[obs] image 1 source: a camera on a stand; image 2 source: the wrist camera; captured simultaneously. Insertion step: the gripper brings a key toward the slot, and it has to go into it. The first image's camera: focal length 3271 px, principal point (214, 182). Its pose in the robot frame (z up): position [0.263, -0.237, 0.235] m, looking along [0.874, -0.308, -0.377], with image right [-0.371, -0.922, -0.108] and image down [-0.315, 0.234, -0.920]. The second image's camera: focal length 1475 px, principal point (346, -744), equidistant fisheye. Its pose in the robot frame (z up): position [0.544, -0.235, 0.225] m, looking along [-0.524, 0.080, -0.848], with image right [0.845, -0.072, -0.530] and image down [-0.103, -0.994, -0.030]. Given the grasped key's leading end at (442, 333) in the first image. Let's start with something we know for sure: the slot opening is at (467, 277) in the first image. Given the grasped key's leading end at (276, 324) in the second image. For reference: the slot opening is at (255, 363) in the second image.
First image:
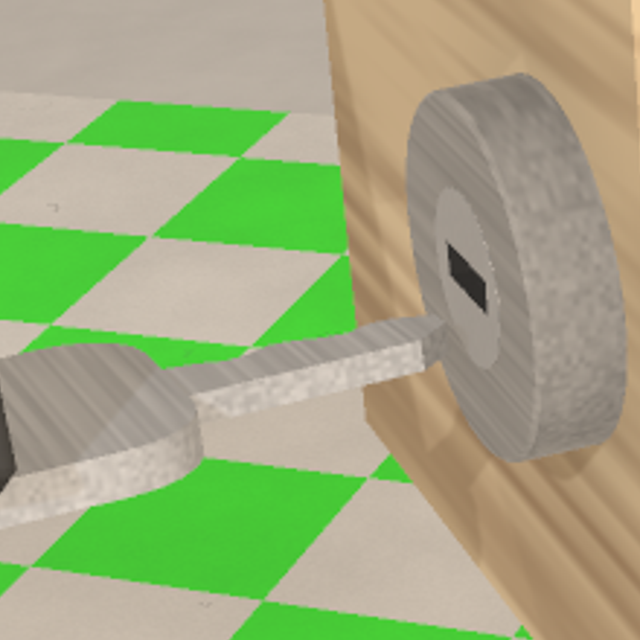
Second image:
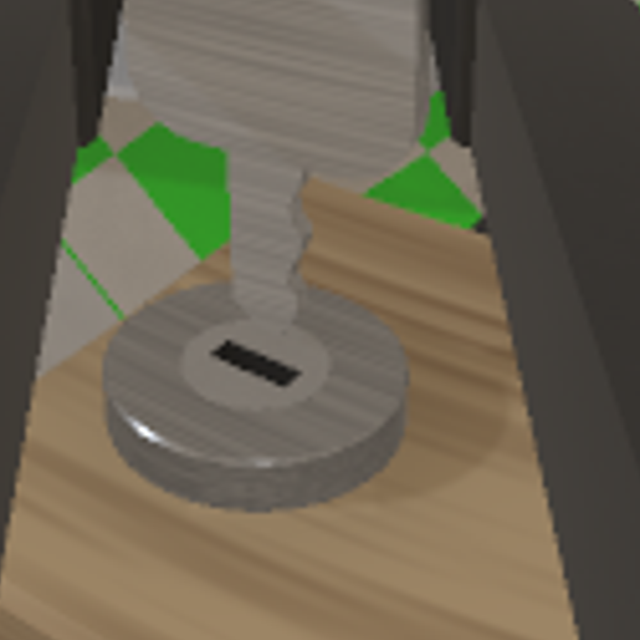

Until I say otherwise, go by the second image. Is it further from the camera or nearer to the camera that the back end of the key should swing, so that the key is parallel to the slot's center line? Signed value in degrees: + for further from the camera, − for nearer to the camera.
-1
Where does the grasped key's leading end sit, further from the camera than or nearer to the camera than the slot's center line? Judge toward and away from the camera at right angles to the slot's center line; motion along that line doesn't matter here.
further
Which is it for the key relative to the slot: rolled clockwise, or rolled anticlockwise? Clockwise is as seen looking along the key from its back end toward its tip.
anticlockwise
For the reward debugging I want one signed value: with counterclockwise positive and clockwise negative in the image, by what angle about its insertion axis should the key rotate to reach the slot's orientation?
-8°
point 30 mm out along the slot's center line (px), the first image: (81, 361)
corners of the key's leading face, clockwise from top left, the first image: (434, 314), (445, 322), (449, 352), (439, 344)
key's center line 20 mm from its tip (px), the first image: (189, 393)
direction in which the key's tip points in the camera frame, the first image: [0.95, -0.21, 0.23]
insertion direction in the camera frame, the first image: [0.96, -0.20, 0.21]
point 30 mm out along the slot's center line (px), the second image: (254, 117)
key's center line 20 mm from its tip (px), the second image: (273, 163)
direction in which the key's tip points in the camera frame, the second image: [0.00, 1.00, -0.04]
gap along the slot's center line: 2.4 mm
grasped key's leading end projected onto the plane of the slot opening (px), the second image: (276, 342)
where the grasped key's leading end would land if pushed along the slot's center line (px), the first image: (472, 326)
